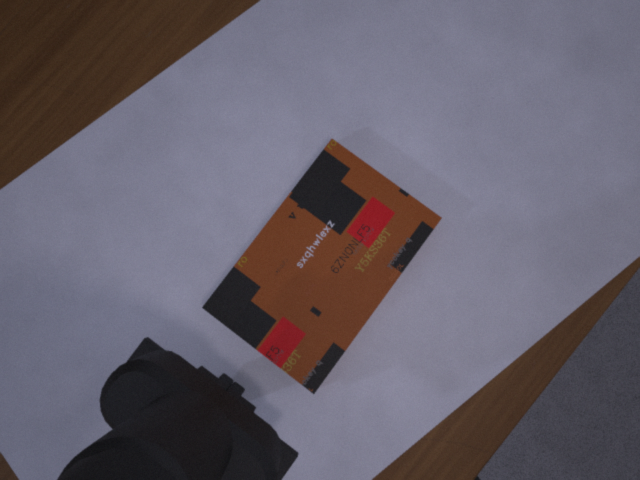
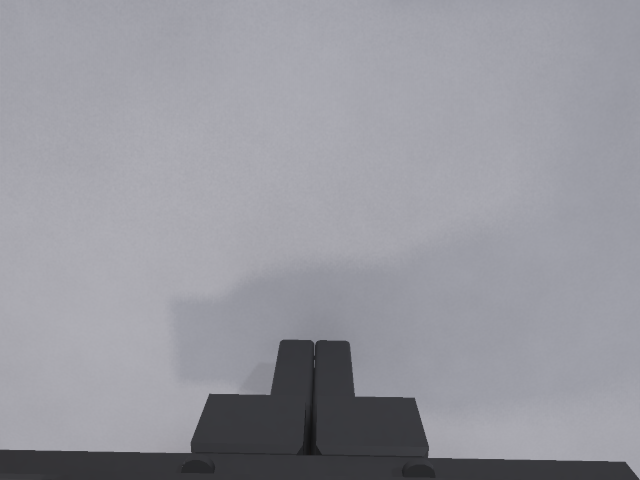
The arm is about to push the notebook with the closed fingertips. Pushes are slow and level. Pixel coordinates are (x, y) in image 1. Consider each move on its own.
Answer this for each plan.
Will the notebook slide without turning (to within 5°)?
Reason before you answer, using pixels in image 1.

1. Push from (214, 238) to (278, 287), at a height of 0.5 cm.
Center of mass: (323, 262)
Looking along the push, its line passes 3.1 cm right of the center of mass.
Pushing on the right turns it counterclockwise.
Answer: No.

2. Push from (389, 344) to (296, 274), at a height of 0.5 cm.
Center of mass: (323, 262)
Looking along the push, its line passes 1.7 cm left of the center of mass.
Pushing on the left turns it clockwise.
Answer: No.
